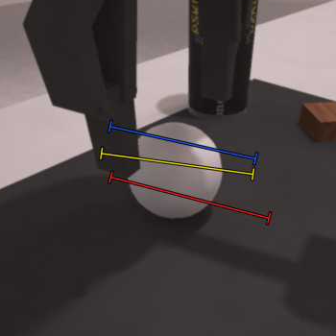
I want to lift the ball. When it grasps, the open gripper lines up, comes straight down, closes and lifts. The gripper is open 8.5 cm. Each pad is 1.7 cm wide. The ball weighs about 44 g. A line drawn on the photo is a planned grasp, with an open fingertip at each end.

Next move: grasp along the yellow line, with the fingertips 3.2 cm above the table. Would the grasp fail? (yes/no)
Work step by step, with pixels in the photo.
Open fingertips: (101, 153) and (253, 174)
Way in: clear.
The fingers overlap it by 2.0 cm from their tips.
Width at the pads: 4.9 cm
Once gripped, the pads press on it about 10° from head-on.
Weight: about 44 g
Center of mass: (174, 171), 0.2 cm horizontally from the middle of where it's gripped
The pads can hold that.
Answer: no
